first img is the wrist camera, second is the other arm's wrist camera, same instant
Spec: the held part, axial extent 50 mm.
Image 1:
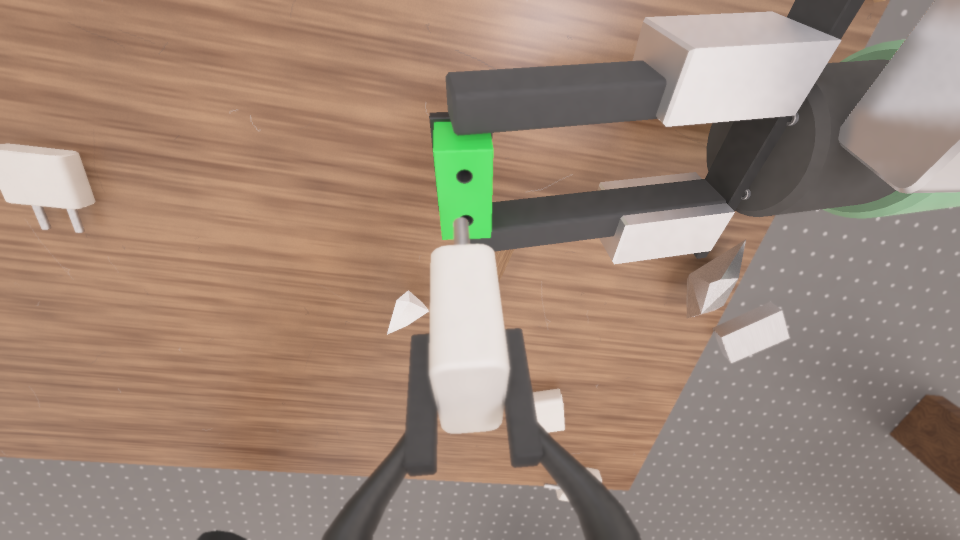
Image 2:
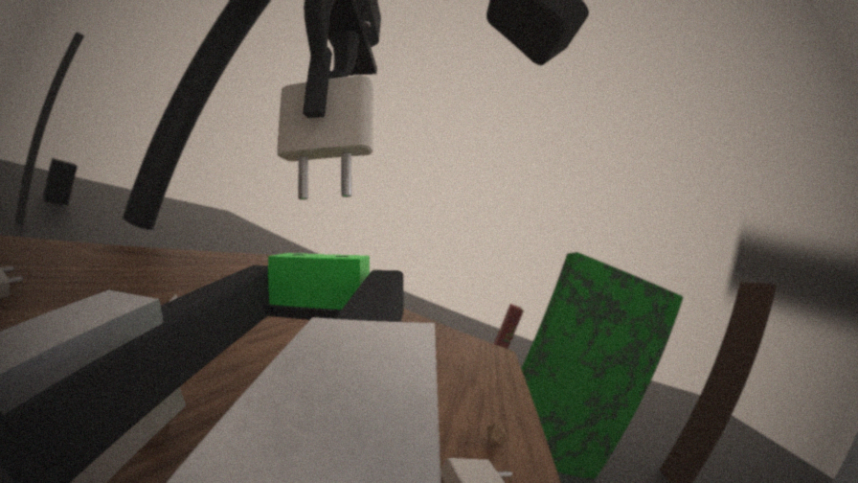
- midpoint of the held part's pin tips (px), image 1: [461, 244]
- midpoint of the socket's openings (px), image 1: [465, 199]
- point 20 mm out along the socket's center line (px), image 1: [468, 238]
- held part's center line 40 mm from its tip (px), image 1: [468, 365]
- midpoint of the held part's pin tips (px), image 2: [324, 198]
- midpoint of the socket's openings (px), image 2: [319, 255]
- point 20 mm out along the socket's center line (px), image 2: [320, 206]
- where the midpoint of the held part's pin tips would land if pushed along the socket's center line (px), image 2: [323, 255]
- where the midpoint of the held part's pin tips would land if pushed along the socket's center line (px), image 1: [459, 198]

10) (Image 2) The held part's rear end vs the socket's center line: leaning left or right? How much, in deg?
left, 2.8 deg

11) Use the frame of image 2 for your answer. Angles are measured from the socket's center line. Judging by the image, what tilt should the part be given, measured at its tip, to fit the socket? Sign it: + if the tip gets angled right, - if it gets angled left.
-2.8°

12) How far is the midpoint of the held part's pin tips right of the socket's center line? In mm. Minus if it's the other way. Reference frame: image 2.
1.5

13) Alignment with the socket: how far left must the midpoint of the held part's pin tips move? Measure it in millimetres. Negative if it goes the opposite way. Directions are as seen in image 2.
1.5

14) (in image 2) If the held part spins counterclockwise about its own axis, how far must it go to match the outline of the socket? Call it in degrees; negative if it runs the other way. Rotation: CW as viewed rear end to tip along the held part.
0.0

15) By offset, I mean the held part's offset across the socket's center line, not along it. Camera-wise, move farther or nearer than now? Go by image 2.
Nearer

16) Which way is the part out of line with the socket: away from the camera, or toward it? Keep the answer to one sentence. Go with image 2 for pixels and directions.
It is out of line away from the camera.
